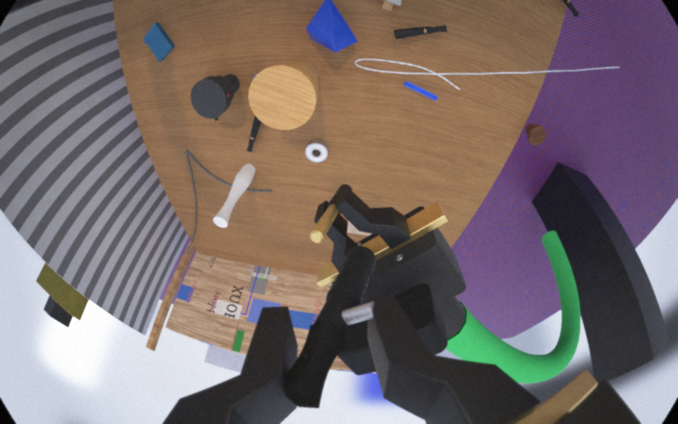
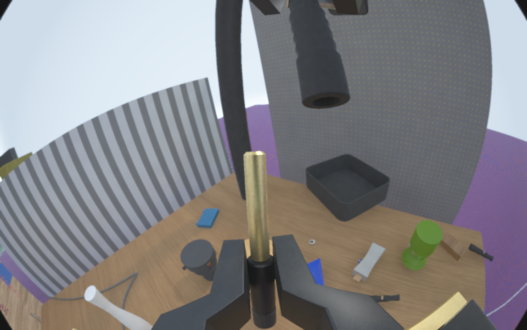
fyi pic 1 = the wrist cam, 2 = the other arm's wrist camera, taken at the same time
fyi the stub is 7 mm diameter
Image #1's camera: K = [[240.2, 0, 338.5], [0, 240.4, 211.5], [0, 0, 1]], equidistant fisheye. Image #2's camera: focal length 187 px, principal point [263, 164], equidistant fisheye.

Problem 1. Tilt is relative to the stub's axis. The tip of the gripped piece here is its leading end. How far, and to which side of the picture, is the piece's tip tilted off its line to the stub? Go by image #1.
5° to the right
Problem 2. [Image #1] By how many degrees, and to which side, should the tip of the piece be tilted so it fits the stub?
5° to the left
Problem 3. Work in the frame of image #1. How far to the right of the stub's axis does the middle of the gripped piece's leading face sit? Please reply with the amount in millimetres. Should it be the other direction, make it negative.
23.0
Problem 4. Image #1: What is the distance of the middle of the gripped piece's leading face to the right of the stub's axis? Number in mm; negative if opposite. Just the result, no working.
23.0
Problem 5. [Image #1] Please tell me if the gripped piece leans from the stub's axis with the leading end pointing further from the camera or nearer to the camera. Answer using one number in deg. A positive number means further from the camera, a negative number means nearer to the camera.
1
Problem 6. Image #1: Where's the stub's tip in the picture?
[315, 237]
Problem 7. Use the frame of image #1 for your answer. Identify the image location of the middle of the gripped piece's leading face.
[361, 258]
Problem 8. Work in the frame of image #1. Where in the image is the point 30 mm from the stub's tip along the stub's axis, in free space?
[293, 274]
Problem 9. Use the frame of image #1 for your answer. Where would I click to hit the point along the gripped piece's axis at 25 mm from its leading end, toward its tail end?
[346, 294]
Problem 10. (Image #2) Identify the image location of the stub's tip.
[254, 151]
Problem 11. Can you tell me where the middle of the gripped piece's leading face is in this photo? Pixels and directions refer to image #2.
[326, 101]
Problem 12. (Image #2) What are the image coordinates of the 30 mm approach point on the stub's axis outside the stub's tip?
[250, 63]
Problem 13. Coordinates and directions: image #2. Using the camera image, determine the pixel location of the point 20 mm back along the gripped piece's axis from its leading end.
[313, 39]
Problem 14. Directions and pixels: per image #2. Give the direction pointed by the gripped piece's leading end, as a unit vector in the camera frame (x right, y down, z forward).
[0.08, 1.00, -0.01]
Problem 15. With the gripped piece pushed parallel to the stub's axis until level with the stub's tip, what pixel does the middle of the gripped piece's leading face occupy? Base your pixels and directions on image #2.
[329, 149]
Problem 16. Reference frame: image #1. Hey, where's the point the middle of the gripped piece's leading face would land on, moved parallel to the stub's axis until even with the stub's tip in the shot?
[365, 244]
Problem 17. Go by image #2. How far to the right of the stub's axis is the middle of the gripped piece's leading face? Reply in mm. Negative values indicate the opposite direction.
21.0
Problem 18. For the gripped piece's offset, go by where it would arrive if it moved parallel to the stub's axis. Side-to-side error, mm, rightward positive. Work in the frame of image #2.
21.0 mm
